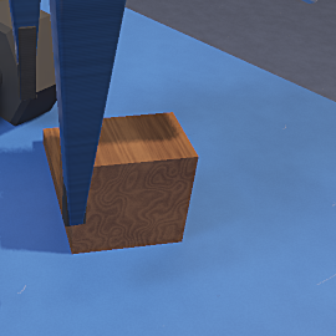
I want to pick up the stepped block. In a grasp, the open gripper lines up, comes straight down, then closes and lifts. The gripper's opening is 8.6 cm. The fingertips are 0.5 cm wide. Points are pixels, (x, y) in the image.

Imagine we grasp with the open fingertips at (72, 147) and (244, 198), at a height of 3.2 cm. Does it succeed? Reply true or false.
false
